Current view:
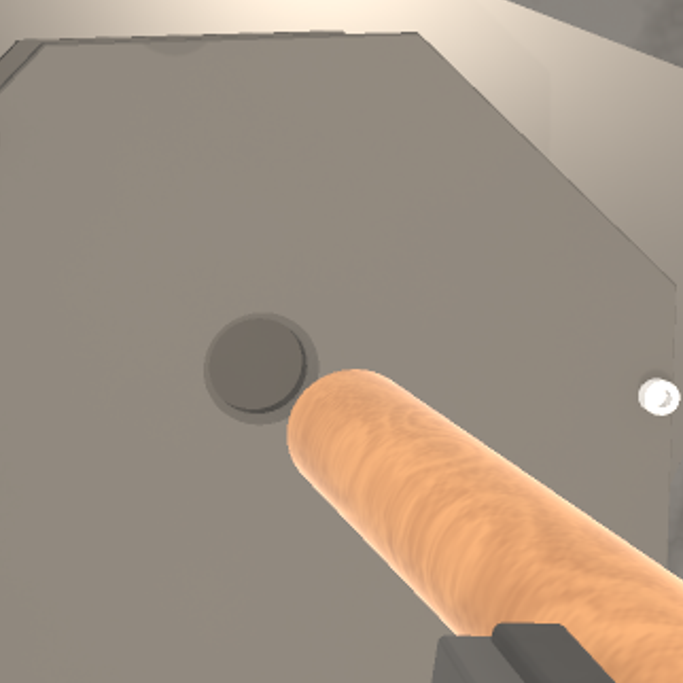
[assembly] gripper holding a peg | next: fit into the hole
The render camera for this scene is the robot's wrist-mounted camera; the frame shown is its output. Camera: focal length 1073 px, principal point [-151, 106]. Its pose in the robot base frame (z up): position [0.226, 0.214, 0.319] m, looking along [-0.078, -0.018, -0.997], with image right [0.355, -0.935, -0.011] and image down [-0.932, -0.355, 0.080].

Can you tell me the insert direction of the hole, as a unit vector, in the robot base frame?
[0.00, 0.00, -1.00]
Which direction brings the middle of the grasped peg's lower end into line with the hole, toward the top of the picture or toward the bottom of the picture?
down
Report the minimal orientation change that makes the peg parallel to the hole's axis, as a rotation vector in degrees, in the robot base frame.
[0, 0, 0]
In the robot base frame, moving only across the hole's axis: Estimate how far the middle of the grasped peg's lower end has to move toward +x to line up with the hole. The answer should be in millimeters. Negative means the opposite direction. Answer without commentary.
-4
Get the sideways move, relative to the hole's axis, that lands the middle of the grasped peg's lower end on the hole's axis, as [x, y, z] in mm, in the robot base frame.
[-4.3, -7.7, 0.0]
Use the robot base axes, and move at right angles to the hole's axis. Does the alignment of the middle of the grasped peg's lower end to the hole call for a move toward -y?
yes
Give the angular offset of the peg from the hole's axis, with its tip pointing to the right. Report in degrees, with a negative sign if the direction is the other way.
0
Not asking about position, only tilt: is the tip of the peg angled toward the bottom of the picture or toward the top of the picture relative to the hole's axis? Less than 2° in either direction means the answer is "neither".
neither
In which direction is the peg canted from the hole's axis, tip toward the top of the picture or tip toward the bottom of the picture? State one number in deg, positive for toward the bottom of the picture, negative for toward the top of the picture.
0
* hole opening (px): [261, 368]
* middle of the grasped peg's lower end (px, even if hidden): [347, 429]
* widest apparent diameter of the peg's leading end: 110 px
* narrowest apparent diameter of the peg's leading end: 104 px
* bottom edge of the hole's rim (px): [259, 416]
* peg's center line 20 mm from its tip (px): [440, 507]
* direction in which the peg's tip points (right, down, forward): [0.01, -0.08, 1.00]
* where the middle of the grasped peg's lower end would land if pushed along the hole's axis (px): [225, 326]
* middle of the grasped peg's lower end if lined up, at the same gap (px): [395, 485]
